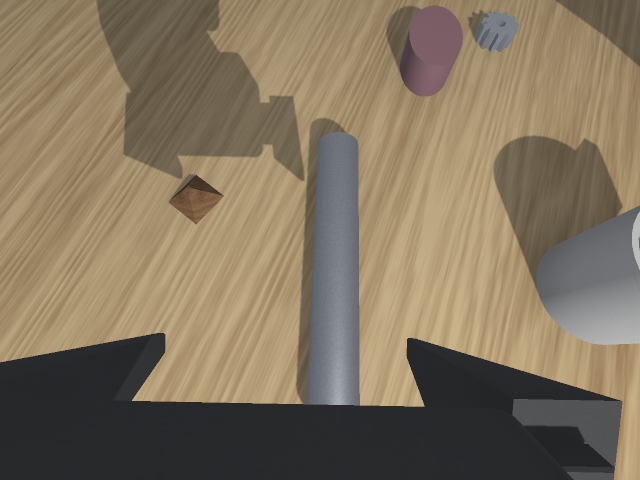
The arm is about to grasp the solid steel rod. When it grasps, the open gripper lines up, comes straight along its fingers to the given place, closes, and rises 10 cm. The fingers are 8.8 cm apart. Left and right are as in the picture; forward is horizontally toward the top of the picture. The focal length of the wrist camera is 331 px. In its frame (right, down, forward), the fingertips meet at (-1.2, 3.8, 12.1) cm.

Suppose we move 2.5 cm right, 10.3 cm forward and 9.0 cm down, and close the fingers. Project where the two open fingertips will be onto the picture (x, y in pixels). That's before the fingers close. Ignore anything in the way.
(275, 198) and (397, 201)

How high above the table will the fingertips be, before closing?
3.3 cm

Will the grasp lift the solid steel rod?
No
